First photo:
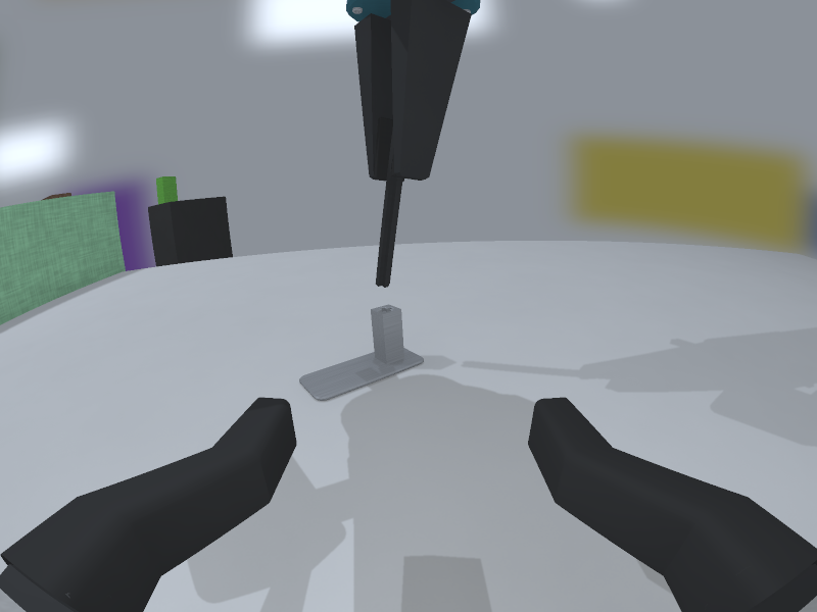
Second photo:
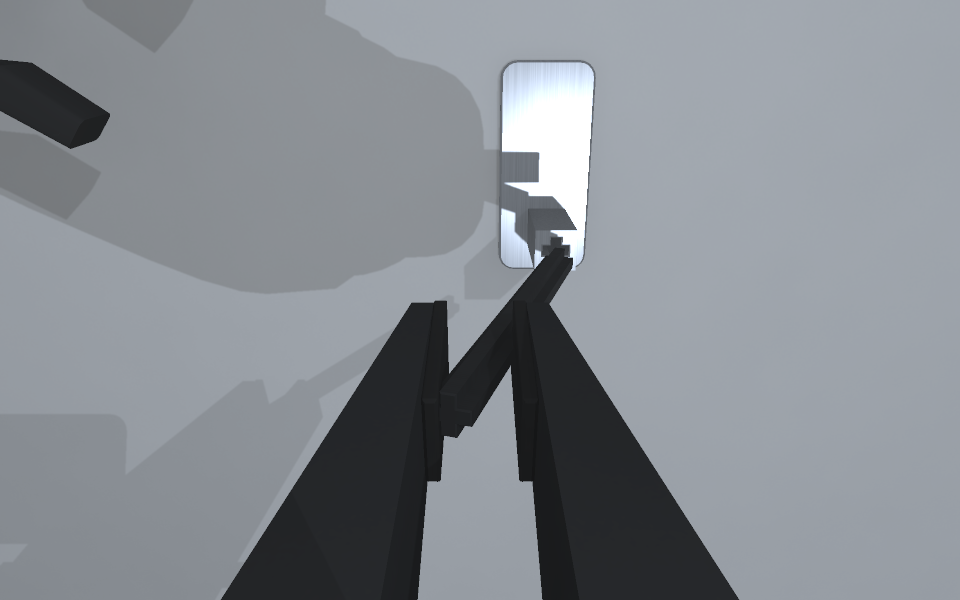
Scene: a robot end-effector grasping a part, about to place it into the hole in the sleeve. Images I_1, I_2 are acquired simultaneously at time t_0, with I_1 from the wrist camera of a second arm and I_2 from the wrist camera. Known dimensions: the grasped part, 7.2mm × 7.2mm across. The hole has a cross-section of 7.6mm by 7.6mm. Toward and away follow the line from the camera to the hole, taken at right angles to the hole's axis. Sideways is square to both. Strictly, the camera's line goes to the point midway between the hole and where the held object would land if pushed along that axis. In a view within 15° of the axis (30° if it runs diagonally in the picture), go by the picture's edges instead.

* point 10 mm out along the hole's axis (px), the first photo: (384,291)
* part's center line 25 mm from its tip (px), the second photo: (538,290)
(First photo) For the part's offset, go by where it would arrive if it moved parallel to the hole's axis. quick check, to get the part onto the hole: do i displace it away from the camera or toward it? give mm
away from the camera, 1 mm
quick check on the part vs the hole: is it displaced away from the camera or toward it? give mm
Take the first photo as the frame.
toward the camera, 1 mm
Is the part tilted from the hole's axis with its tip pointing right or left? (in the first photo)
left
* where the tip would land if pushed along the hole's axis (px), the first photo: (384,310)
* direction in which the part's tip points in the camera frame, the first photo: [-0.13, 0.83, 0.55]
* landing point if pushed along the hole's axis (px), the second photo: (553,246)
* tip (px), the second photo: (559,261)
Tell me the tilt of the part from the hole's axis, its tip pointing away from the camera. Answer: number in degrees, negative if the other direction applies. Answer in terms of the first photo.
16
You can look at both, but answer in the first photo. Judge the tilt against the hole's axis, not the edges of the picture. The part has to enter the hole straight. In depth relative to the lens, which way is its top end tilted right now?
Toward the lens
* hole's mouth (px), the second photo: (555,250)
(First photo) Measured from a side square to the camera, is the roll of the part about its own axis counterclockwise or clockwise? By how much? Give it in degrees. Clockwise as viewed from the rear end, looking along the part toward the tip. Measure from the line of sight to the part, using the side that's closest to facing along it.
Can't tell exactly from this view: somewhere between 15 degrees counterclockwise and 49 degrees counterclockwise. I'd look again from closer, or from another side.
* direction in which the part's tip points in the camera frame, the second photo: [0.31, -0.32, 0.89]
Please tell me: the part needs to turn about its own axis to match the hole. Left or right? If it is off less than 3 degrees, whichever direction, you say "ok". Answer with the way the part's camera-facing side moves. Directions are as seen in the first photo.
ok
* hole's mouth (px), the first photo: (385,309)
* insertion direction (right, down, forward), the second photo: [0.00, -0.35, 0.94]
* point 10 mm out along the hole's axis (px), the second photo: (559,261)
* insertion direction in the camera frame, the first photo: [0.05, 0.95, 0.32]
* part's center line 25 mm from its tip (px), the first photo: (387,239)
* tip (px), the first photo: (382,284)
